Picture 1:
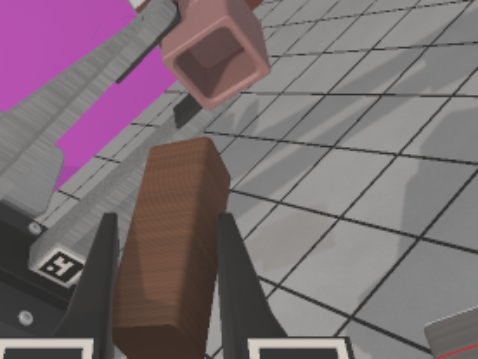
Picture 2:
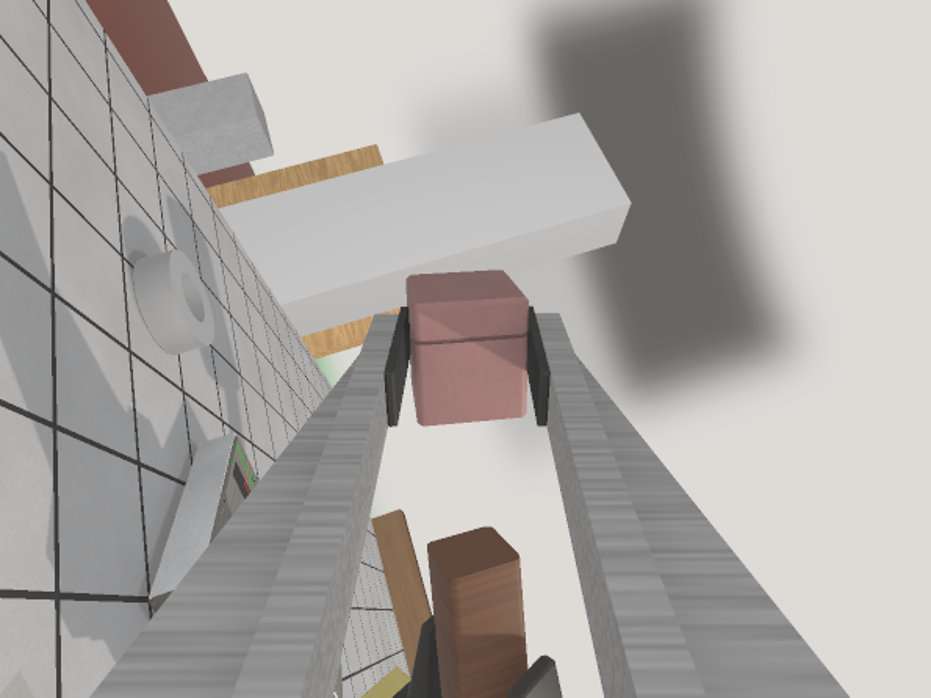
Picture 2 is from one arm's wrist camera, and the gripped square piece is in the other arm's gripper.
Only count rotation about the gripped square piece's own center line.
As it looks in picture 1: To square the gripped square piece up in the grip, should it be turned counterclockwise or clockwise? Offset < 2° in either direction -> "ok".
Clockwise
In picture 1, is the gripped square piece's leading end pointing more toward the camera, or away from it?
Away
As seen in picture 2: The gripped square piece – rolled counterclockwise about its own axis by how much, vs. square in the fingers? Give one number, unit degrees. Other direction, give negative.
-25
